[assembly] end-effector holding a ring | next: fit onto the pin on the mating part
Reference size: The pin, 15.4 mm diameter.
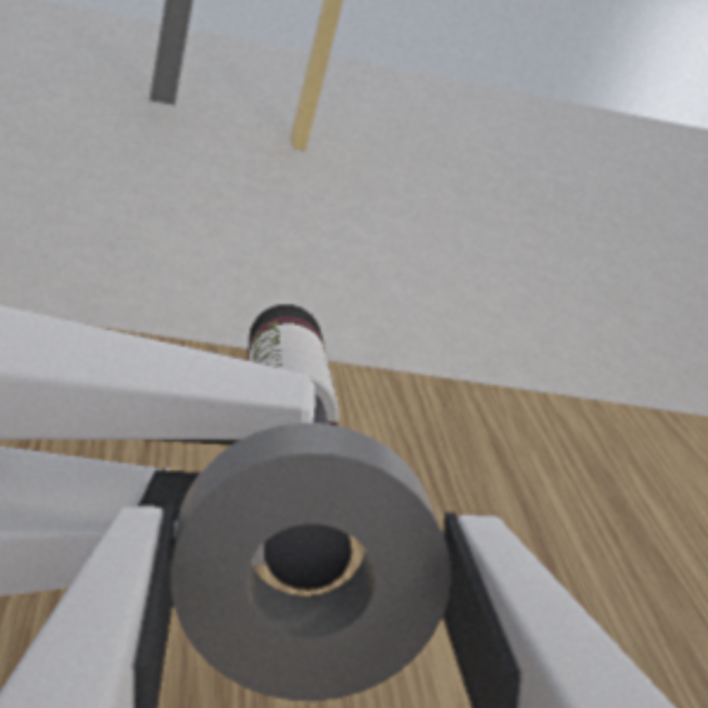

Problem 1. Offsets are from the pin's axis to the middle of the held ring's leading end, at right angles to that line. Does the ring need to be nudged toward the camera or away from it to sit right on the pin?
Away from it
